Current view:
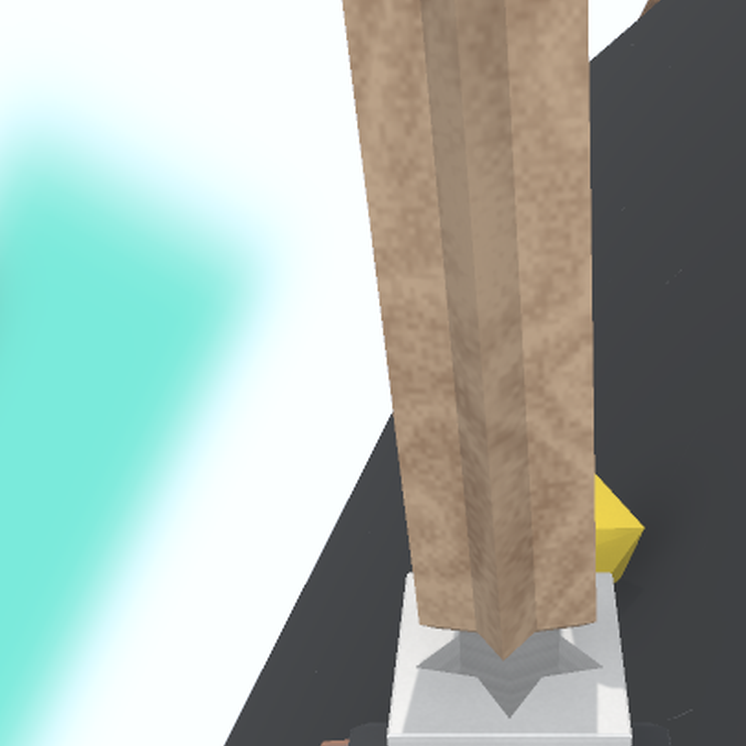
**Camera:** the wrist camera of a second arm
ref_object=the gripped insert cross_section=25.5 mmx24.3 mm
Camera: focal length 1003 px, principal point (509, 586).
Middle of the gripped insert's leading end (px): (509, 614)
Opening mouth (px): (509, 646)
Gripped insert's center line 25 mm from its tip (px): (499, 458)
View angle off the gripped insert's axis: 57 deg
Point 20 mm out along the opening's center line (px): (509, 539)
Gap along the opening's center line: 4 mm
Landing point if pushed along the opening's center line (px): (509, 633)
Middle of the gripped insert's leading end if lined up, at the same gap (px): (509, 626)
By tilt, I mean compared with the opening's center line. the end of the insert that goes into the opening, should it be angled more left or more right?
left
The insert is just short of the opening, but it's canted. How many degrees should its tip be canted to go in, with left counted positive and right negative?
+3°
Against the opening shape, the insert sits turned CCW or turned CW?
CW
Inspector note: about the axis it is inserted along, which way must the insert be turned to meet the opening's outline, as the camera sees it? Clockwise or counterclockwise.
counterclockwise
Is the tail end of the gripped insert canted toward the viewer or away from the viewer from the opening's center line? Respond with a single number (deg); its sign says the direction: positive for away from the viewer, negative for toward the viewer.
9
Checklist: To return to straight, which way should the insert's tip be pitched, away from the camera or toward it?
The tip should be pitched 9° away from the camera.
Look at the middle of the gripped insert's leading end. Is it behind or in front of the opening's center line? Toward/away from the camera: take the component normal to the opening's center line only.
Behind
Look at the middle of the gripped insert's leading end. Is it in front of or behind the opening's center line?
Behind
